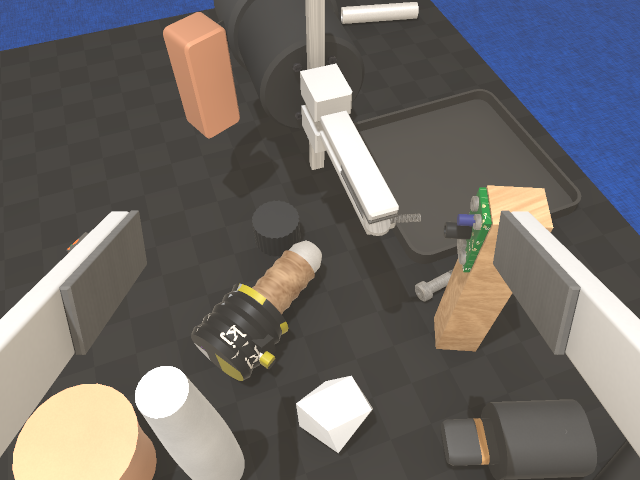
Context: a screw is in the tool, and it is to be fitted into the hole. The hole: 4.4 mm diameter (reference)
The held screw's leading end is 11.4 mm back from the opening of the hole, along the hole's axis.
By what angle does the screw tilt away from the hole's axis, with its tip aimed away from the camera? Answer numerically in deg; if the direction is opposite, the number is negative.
4
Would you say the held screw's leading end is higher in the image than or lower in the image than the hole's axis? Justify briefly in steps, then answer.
Tip at x=419, y=217, hole at x=445, y=229
Gap along the axis ≈ 11.4 mm
Pushed straight in, it lands at x=444, y=219
Its miss has a component of 10.8 px up in the image
Scale that way ≈ 2.14 px/mm
Offset = 10.8 / 2.14 = 5.0 mm
Answer: higher
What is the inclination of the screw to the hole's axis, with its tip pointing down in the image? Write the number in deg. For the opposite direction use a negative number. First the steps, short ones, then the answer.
Tip at x=419, y=217
20 mm back along its center line: x=377, y=219
If it were straight, that would be at x=377, y=215
The difference has a component of 4.4 px down in the image
At about 2.12 px/mm, that's 4.4 / 2.12 = 2.1 mm
Its rear end leans asin(2.1 / 20) = 6° that way, so its tip points up in the image
Answer: -6
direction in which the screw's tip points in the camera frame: [1.00, -0.05, 0.03]
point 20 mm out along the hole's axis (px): x=401, y=227
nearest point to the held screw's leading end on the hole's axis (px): x=420, y=228
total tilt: 7 degrees
